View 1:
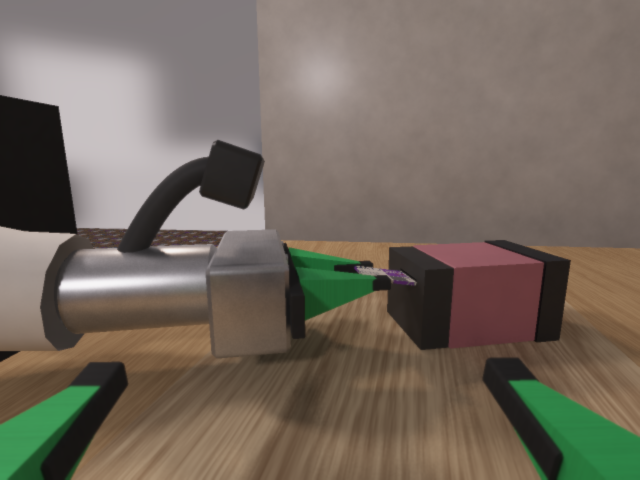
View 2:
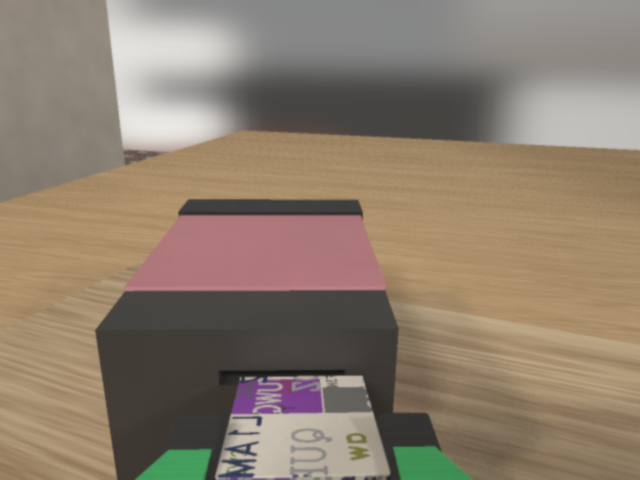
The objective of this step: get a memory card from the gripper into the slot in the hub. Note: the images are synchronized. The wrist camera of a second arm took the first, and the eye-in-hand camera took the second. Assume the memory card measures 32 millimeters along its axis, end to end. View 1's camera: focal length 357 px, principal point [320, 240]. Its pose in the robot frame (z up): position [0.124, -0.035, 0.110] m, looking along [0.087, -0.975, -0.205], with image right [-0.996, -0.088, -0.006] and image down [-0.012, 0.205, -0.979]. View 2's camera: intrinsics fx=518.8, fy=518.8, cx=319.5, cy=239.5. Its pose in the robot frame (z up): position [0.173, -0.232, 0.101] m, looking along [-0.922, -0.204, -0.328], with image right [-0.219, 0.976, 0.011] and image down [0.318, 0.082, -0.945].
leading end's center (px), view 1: [408, 277]
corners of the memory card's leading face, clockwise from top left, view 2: [240, 377], [362, 375], [361, 385], [240, 387]
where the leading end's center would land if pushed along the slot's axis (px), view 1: [410, 277]
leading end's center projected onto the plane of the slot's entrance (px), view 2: [301, 376]
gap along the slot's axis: 1.7 mm

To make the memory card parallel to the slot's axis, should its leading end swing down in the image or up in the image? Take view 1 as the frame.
up

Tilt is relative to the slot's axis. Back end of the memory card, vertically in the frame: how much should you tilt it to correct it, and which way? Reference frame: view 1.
9°, down

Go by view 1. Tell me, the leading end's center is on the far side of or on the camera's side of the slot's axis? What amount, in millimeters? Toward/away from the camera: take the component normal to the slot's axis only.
camera's side, 3.8 mm

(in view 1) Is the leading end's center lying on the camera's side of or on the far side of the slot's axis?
camera's side
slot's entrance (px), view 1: [408, 276]
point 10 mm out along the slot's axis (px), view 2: [280, 409]
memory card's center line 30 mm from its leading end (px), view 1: [362, 273]

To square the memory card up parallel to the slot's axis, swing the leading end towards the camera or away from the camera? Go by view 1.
towards

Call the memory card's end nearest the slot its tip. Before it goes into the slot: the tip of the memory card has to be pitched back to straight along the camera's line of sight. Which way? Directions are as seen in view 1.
Toward the lens
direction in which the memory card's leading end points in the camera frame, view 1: [0.97, 0.12, 0.20]
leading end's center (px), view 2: [301, 381]
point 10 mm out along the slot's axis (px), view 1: [393, 277]
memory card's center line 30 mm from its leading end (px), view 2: [303, 473]
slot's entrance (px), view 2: [282, 377]

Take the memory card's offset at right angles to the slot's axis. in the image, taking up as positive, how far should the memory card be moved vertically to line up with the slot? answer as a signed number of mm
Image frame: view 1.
+1.0 mm

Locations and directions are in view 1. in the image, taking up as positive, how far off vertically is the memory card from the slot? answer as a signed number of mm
-1.0 mm

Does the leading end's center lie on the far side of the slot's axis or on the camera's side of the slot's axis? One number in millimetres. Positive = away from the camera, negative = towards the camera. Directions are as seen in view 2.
-0.4
